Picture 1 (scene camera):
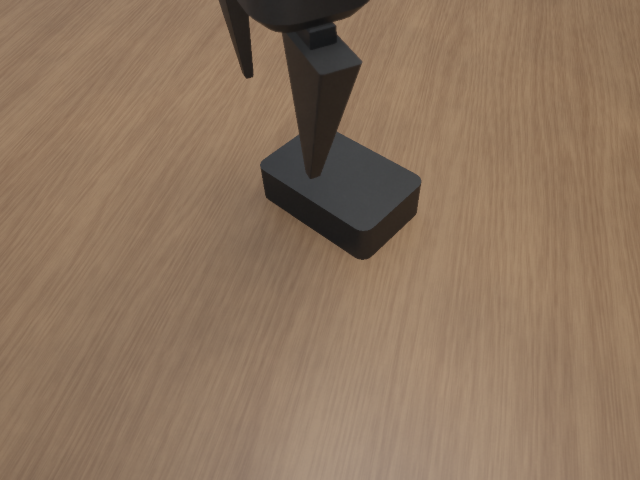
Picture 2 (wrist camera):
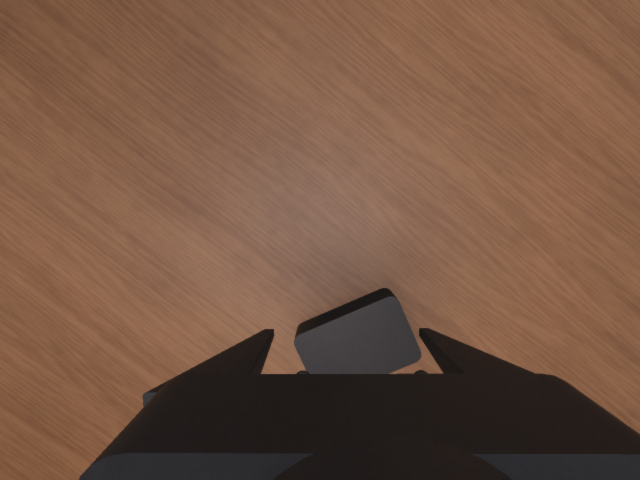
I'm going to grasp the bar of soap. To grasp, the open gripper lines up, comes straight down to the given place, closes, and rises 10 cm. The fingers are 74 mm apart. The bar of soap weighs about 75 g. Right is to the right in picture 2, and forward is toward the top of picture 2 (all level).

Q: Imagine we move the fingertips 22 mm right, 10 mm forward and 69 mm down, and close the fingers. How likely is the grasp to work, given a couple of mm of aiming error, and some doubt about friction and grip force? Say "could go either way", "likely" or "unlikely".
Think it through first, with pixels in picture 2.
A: Open fingertips: [319, 282] and [420, 281]
Their height above the table: 8 mm
Way in: clear.
Between the pads: nothing. They close 4 mm to the side of it.
Answer: unlikely

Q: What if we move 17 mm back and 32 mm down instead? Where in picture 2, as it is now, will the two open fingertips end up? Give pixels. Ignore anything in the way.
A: [283, 338] and [402, 337]

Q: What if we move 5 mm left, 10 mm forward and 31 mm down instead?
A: [274, 295] and [395, 294]
